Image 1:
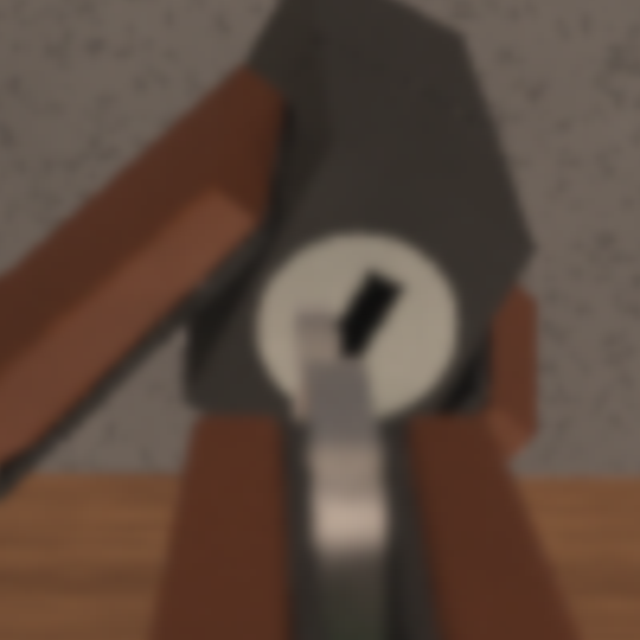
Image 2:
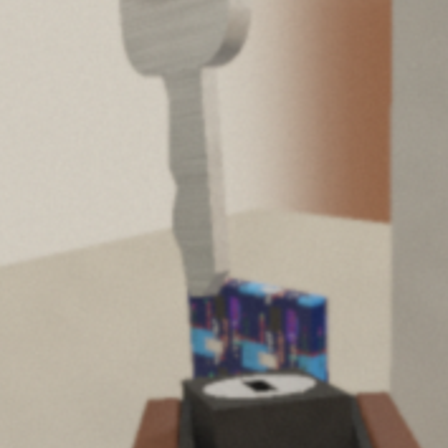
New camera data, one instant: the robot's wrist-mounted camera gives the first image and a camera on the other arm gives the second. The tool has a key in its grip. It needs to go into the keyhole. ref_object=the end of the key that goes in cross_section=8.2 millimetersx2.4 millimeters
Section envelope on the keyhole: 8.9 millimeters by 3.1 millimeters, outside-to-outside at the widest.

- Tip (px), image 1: (311, 321)
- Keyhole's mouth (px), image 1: (357, 327)
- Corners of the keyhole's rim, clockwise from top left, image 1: (369, 267), (406, 286), (345, 387), (308, 368)
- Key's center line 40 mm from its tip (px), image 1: (339, 601)
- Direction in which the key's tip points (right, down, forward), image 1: [0.01, -0.39, 0.92]
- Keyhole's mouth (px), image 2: (259, 386)
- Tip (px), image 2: (203, 295)
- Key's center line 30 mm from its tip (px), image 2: (185, 49)
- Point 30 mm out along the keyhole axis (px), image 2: (243, 145)
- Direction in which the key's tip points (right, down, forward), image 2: [0.07, 0.98, 0.17]
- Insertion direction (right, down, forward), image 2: [0.08, 0.98, 0.18]
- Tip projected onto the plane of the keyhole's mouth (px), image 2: (210, 387)
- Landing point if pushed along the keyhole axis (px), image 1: (305, 260)

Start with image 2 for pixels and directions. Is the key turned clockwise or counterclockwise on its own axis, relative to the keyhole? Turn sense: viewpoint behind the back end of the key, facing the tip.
Counterclockwise

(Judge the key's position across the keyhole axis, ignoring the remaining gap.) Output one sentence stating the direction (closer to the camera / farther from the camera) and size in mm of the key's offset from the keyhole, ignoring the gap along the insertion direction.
The key is 2 mm farther from the camera.

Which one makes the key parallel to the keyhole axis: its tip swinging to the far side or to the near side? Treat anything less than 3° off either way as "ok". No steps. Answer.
ok

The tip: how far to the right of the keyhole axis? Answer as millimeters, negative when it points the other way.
-6

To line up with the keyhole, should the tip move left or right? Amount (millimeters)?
Right, 6 mm
